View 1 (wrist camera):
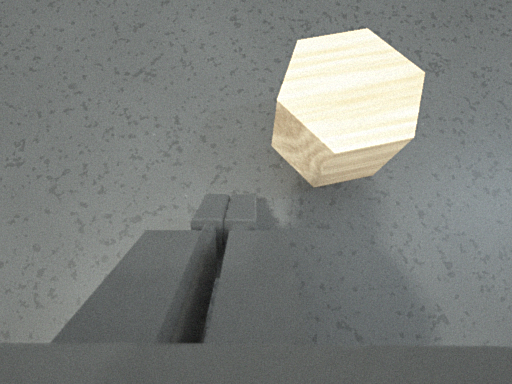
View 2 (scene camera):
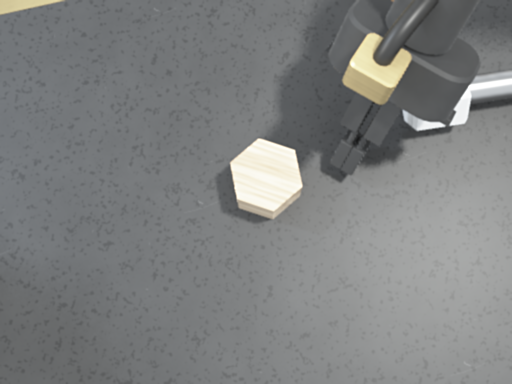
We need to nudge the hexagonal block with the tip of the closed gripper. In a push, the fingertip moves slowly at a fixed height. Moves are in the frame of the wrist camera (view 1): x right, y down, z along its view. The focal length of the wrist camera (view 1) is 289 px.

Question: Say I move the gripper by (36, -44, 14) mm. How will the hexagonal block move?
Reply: It slides, and turns clockwise by about 15° (seen from above).
